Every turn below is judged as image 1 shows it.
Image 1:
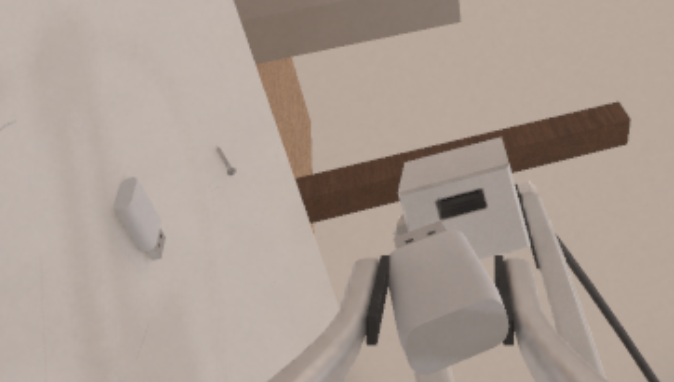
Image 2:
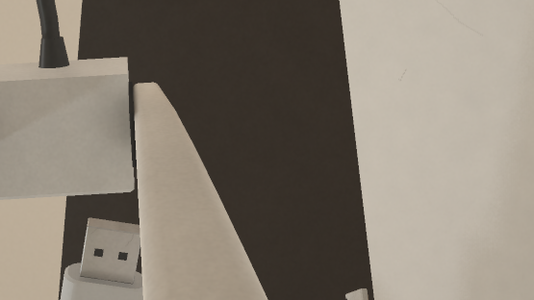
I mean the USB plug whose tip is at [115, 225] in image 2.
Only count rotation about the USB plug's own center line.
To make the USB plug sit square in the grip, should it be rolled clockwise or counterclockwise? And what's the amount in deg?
Clockwise, 15°
